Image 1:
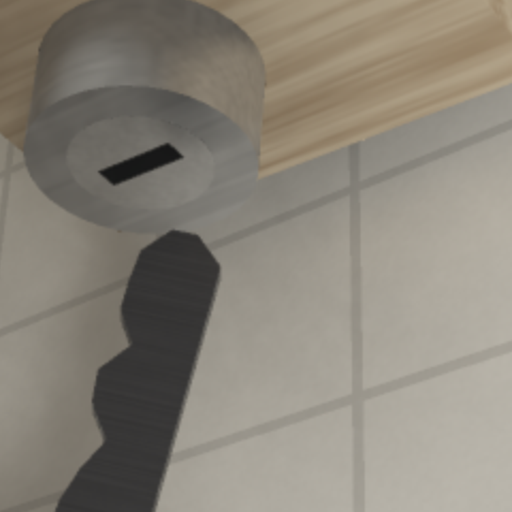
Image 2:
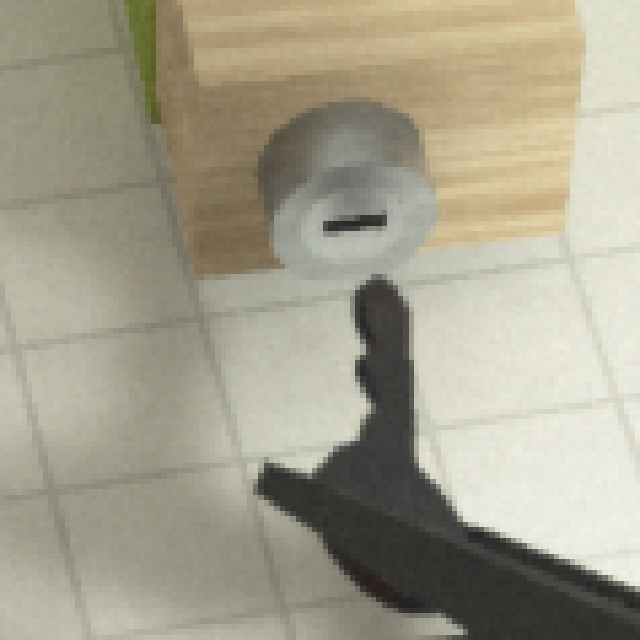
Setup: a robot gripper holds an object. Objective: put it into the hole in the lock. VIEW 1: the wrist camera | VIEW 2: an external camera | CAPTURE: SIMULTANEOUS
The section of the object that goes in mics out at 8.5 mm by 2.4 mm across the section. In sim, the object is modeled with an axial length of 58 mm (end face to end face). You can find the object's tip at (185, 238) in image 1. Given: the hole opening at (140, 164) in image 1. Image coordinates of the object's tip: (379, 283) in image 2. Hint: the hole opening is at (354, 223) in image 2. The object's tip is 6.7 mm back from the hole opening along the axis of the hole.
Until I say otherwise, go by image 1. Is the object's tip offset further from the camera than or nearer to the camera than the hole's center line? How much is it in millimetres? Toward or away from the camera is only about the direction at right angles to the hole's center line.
2.1 mm further
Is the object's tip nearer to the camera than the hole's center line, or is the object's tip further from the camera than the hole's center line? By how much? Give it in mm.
2.1 mm further
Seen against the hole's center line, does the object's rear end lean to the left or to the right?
left
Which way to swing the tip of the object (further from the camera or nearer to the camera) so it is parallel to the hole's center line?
further
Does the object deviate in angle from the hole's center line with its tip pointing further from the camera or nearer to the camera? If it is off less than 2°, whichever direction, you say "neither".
nearer
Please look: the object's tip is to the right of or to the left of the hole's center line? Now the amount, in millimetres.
5.0 mm right
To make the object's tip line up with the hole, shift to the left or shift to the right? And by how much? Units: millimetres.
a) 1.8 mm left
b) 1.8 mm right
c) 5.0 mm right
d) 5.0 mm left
d
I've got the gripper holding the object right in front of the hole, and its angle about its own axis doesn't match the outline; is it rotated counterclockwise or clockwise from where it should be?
It's rotated 37° clockwise from where it should be.
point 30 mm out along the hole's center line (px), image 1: (108, 433)
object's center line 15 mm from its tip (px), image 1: (146, 370)
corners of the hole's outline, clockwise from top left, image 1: (96, 171), (168, 141), (185, 157), (113, 185)
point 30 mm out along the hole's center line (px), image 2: (394, 390)
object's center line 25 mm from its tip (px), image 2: (385, 415)
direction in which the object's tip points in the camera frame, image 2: [0.01, -0.83, 0.56]
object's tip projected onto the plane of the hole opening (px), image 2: (370, 246)
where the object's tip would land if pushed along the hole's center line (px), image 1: (190, 183)
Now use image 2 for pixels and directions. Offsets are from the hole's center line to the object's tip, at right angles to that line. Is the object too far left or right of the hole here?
right
